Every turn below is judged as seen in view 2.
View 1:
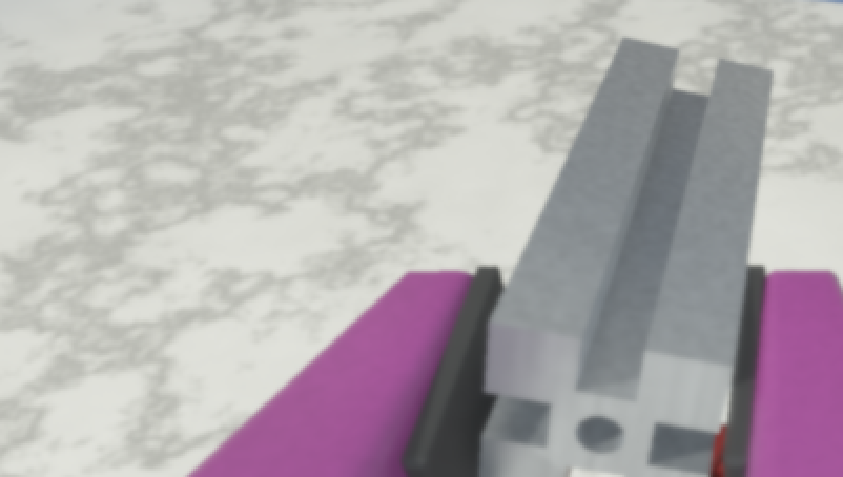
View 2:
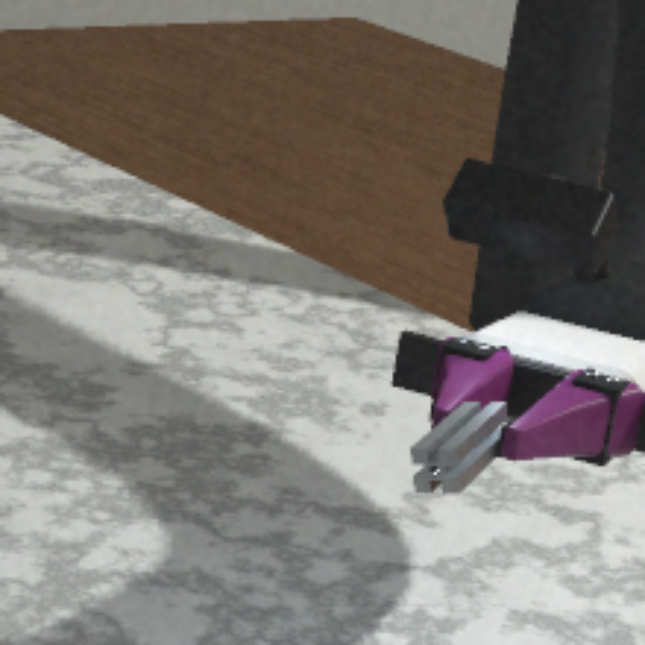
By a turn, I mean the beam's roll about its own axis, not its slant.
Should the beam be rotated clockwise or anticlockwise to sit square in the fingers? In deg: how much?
13° clockwise
